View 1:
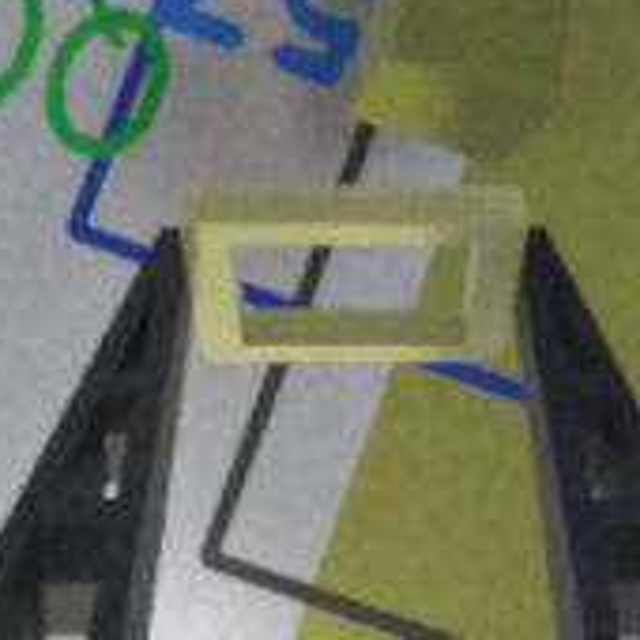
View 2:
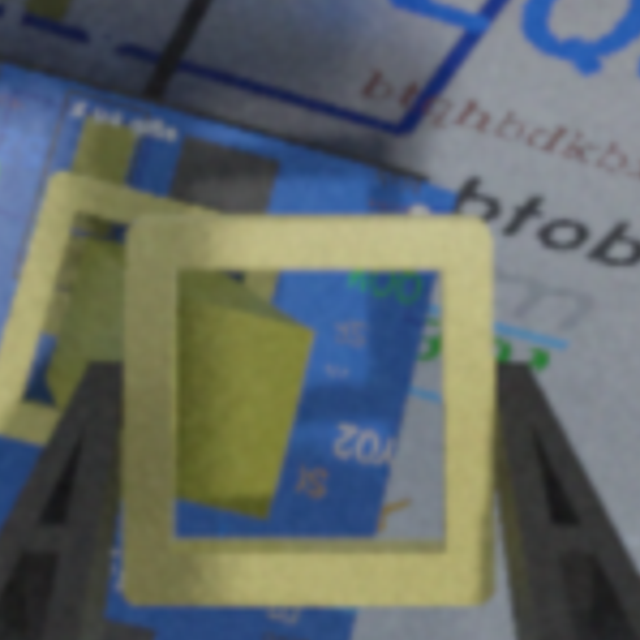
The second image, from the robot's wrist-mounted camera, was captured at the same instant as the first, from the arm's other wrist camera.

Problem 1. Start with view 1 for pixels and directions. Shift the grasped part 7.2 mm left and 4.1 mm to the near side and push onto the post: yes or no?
No. That move goes the wrong way. Tilt the grasped part's rear end 13° left and 5° to the far side, pivoting on its leading end. Roll it 16° clockwise, as seen from its rear end. Move the grasped part 7.2 mm right and 4.1 mm to the near side. Then slide it straight on.
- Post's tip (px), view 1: x=447, y=111
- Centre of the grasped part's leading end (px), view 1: x=353, y=259
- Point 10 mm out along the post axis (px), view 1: x=431, y=188
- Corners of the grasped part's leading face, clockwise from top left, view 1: x=182, y=184, x=524, y=184, x=499, y=324, x=207, y=324
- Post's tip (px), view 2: x=205, y=403
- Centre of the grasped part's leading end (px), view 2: x=308, y=398
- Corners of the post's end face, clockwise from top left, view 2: x=143, y=286, x=315, y=331, x=267, y=520, x=89, y=478
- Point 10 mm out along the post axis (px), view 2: x=221, y=421
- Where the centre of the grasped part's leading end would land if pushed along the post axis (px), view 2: x=269, y=366
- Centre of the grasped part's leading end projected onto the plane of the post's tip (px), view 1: x=388, y=111

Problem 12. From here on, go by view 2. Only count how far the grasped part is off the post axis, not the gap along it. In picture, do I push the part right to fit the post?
No

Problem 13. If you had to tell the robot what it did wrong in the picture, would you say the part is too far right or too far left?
I'd say it's too far right.
